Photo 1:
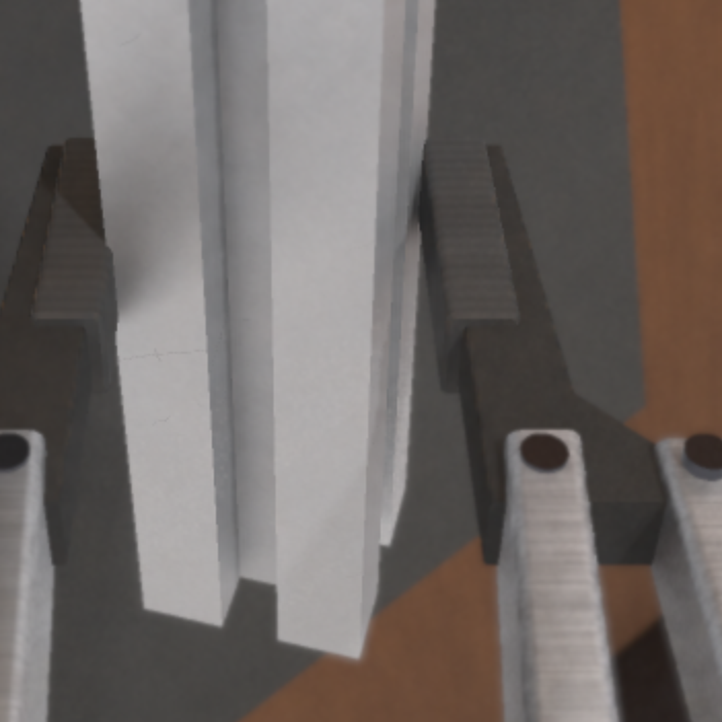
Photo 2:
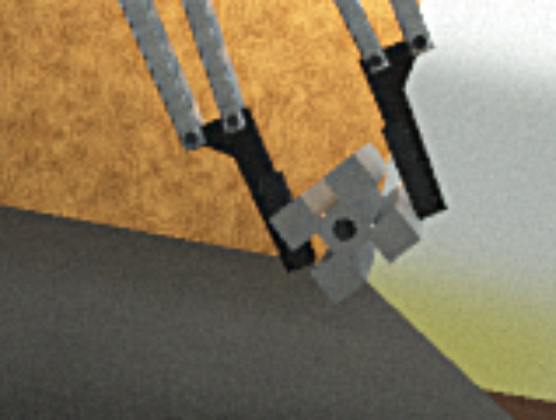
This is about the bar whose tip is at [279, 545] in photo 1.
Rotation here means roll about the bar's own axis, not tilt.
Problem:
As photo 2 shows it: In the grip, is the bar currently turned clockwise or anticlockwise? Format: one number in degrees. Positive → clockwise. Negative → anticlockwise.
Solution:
-16

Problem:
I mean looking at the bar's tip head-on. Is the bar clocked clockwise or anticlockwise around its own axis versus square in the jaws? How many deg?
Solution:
anticlockwise, 16°

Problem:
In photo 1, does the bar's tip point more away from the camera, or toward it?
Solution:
away

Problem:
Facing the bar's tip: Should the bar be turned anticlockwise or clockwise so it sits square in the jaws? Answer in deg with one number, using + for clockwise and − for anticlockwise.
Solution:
16

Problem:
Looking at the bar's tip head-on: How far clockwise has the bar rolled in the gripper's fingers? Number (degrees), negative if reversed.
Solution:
-16
